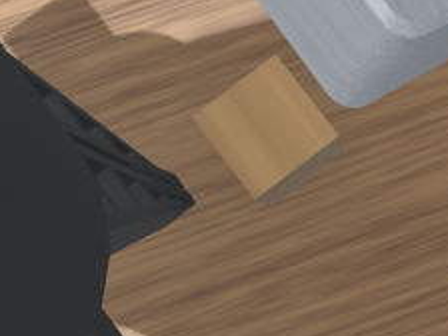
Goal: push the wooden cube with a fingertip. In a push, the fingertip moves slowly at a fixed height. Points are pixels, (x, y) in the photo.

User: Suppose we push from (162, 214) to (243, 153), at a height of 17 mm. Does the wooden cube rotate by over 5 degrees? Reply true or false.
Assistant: false

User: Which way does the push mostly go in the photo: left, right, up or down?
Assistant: right
